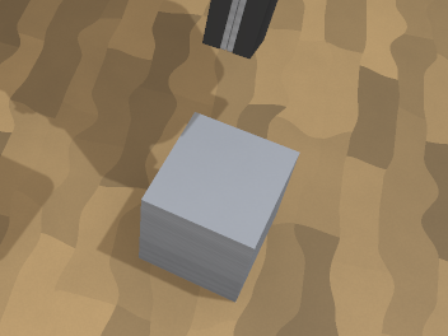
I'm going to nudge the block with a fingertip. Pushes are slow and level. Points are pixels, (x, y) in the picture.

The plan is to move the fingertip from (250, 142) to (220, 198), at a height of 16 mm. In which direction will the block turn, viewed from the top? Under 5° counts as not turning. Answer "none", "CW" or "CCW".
none
